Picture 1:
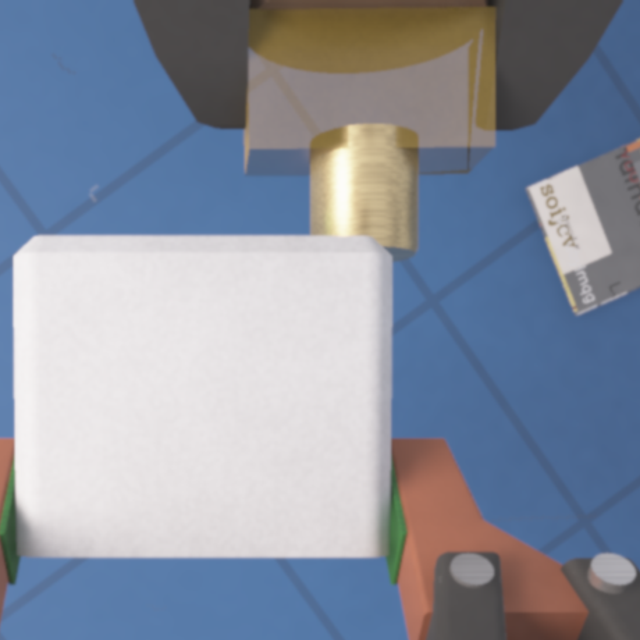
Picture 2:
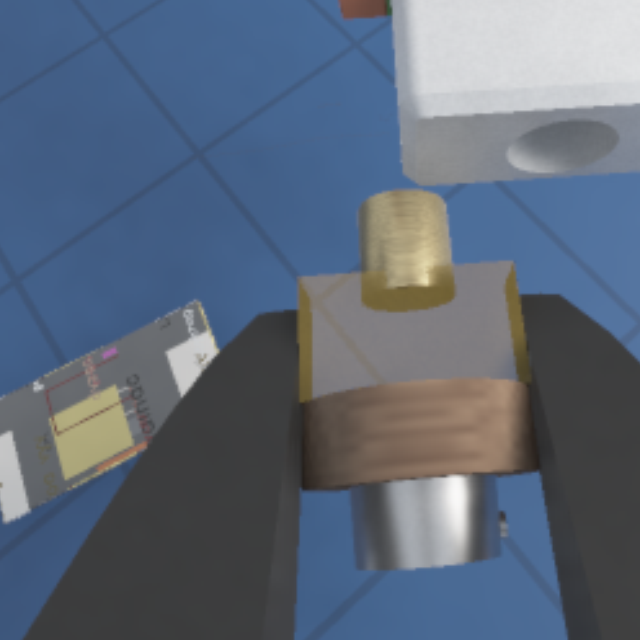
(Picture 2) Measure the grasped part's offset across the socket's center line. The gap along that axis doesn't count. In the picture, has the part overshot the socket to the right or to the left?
It has overshot to the left.
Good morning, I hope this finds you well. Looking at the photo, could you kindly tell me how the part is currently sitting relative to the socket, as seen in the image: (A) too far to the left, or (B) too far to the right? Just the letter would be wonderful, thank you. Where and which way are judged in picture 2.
A
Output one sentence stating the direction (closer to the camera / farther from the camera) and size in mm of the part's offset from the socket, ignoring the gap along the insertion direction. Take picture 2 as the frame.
The part is 10.4 mm farther from the camera.
